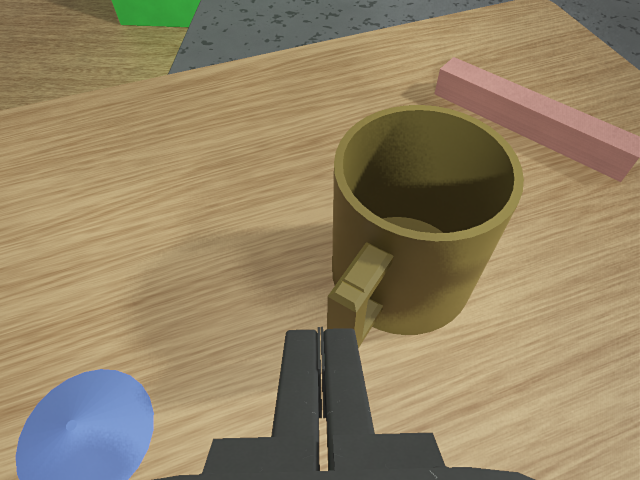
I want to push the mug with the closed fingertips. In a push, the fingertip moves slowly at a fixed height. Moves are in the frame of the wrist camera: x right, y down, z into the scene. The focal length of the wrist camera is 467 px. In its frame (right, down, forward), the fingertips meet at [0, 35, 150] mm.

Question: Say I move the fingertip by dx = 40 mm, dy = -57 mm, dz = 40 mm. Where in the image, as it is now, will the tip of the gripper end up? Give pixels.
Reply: [419, 185]

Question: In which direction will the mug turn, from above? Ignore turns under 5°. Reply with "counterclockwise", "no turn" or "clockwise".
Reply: no turn

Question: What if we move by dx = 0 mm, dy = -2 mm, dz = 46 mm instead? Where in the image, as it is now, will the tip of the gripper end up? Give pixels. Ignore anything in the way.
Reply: [320, 318]

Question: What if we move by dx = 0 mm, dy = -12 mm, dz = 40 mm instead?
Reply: [320, 295]

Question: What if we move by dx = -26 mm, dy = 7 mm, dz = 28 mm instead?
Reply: [251, 349]

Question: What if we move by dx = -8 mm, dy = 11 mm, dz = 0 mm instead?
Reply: [297, 382]

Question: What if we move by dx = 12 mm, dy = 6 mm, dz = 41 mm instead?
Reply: [349, 340]

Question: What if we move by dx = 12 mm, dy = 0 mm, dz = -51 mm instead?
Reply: [377, 404]
